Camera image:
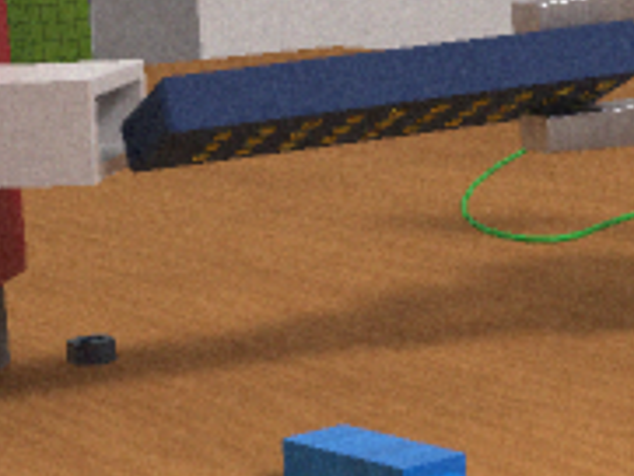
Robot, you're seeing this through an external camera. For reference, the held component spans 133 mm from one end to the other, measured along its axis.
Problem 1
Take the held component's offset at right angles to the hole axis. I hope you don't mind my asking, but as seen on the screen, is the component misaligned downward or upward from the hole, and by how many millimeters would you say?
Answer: Downward, 2 mm

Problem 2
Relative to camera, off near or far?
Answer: Near

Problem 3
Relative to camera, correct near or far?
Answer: Far

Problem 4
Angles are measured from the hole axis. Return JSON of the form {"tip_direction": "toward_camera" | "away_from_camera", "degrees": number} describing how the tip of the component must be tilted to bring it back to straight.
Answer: {"tip_direction": "away_from_camera", "degrees": 31}

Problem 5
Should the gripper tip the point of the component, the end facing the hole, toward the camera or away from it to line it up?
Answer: Away from it

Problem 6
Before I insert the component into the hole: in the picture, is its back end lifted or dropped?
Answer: Lifted

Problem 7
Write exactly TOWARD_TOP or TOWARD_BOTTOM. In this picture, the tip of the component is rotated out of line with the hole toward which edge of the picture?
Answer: TOWARD_BOTTOM
